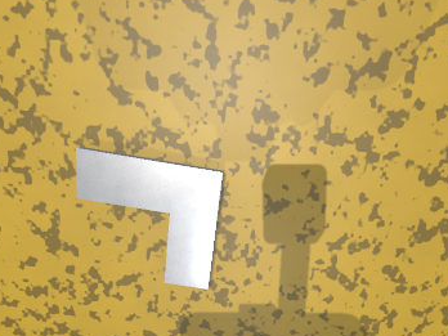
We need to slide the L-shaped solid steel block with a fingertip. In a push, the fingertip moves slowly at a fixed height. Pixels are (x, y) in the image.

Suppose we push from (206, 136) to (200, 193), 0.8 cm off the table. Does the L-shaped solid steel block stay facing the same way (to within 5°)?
No.
